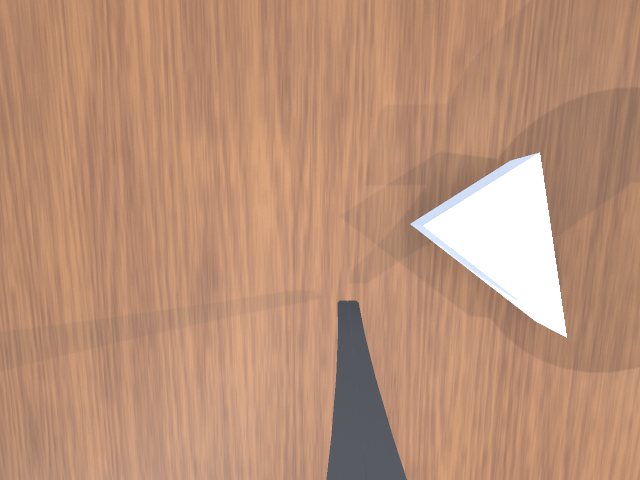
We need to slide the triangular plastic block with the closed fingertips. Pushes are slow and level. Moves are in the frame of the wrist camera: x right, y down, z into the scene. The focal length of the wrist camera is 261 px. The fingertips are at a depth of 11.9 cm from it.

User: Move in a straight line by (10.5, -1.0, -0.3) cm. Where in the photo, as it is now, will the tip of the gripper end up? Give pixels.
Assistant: (583, 283)

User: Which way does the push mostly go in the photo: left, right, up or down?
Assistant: right

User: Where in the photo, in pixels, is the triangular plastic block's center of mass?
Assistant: (497, 238)

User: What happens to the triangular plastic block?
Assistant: It slides, and turns counterclockwise by about 30° (seen from above).
